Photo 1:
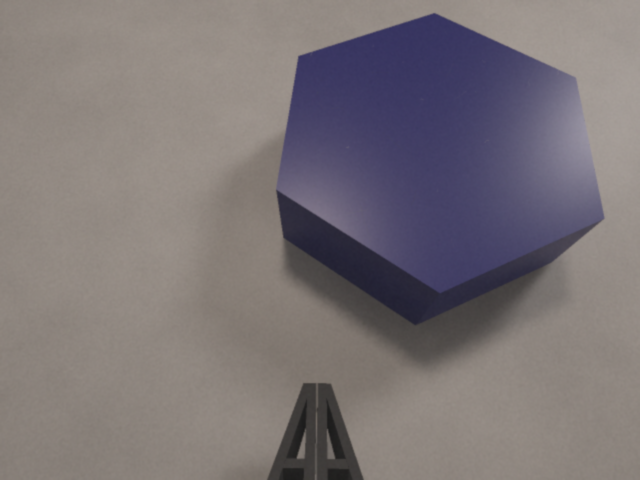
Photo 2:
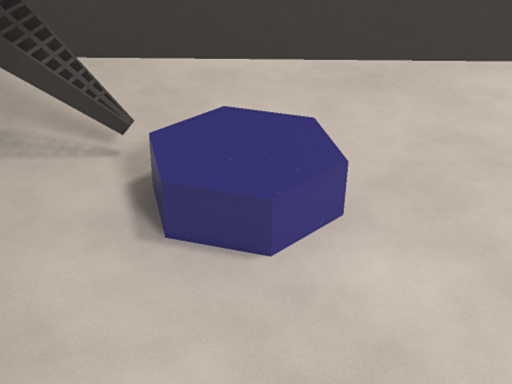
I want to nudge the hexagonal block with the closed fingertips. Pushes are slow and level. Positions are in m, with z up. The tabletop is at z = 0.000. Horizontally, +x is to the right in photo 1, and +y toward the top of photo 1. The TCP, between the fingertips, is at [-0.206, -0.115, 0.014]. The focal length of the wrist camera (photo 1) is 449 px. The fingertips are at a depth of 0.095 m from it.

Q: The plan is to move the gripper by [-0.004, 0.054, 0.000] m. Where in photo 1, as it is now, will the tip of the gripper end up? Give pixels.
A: [301, 182]

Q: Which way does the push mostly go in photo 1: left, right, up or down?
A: up

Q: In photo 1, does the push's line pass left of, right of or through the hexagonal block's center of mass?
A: Left of it

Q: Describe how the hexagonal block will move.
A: It slides, and turns clockwise by about 15° (seen from above).

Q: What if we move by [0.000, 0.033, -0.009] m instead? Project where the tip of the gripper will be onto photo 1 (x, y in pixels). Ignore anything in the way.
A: [318, 267]

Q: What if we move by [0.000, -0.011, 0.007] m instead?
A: [316, 453]
